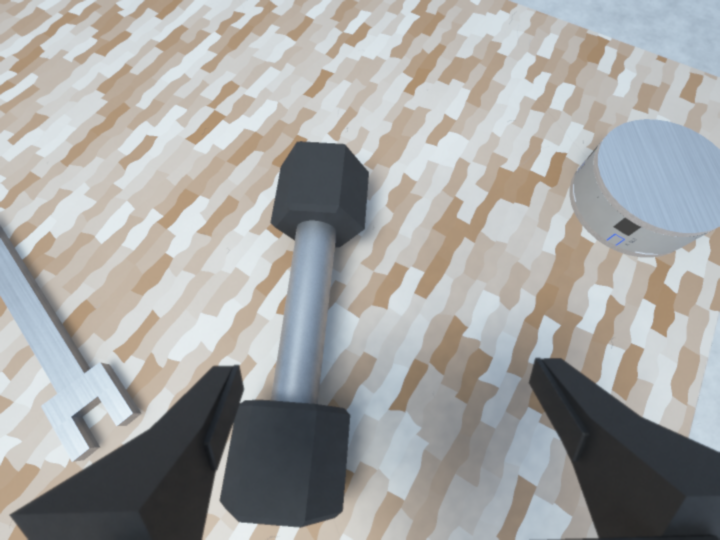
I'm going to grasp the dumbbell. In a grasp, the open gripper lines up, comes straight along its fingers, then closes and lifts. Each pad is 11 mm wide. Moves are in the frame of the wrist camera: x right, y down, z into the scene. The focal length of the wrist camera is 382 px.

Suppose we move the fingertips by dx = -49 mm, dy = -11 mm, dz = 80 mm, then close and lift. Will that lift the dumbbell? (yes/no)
no

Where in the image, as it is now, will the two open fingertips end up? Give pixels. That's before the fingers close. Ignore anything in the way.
(198, 314) and (377, 311)

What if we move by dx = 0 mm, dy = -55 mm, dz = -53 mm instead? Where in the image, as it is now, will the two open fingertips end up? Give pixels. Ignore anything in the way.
(159, 174) and (649, 165)

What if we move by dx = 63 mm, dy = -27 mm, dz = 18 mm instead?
(421, 292) and (673, 287)
